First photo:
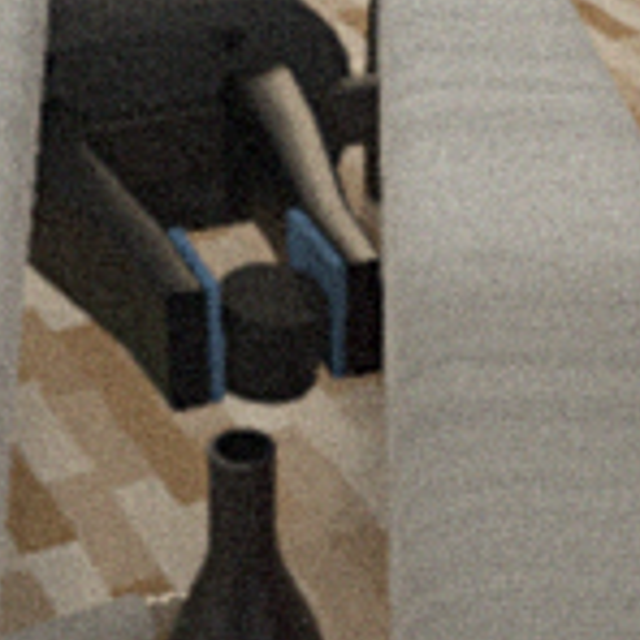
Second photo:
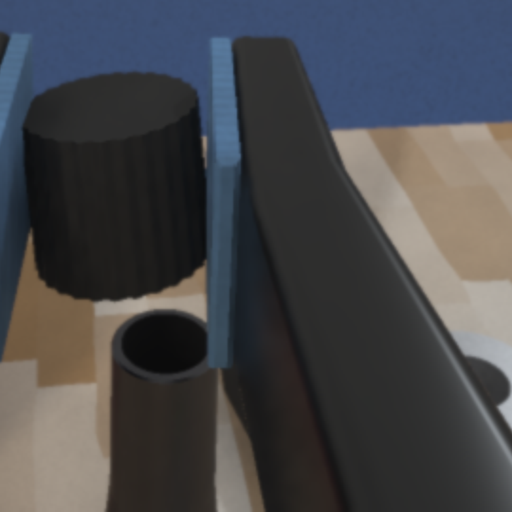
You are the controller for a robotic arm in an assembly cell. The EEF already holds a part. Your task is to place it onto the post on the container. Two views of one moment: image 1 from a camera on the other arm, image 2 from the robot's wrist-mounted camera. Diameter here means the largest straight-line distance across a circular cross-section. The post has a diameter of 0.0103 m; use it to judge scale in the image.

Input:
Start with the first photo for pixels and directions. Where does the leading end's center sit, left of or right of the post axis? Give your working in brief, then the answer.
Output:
Leading end at (261,371), post at (241,446)
Gap along the axis ≈ 10.8 mm
Pushed straight on, it lands at (262,433)
Its miss has a component of 21.4 px right
Scale that way ≈ 6.81 px/mm
Offset = 21.4 / 6.81 = 3.1 mm
Answer: Right

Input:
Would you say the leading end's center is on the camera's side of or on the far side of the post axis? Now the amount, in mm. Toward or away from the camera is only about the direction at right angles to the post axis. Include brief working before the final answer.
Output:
The first photo: leading end at (261,371), post at (241,446)
The second photo: leading end at (124,251), post at (165,342)
Let g be the gap along the axis, d the offset away from the first photo's camera, and s the offset to the right in the first photo
s ≈ 3.1 mm
In the first photo it looks 10.7 mm out along the axis: 0.81 g + 0.58 d = 10.7
In the second photo it looks 7.3 mm out along the axis: 0.79 g - 0.58 d + 0.18 s = 7.3
Solving: g = 10.9 mm, d = 3.2 mm
Answer: Far side, 3.2 mm

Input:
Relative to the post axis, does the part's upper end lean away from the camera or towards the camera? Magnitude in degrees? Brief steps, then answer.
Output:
Leading end at (261,371)
10 mm back along its center line: (270,315)
If it were straight, that would be at (261,313)
The difference has a component of 1.8 px towards the camera
At about 3.68 px/mm, that's 1.8 / 3.68 = 0.5 mm
Its upper end leans asin(0.5 / 10) = 3° that way, so its leading end points away from the camera
Answer: Towards, 3 deg

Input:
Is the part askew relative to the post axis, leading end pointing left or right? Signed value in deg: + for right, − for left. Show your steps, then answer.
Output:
Leading end at (261,371)
10 mm back along its center line: (270,315)
If it were straight, that would be at (261,313)
The difference has a component of 9.4 px right
At about 6.99 px/mm, that's 9.4 / 6.99 = 1.3 mm
Its upper end leans asin(1.3 / 10) = 7° that way, so its leading end points left
Answer: -7
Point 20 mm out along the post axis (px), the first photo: (239,330)
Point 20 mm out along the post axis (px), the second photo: (169,147)
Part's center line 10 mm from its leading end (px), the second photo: (113,146)
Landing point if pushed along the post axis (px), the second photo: (122,357)
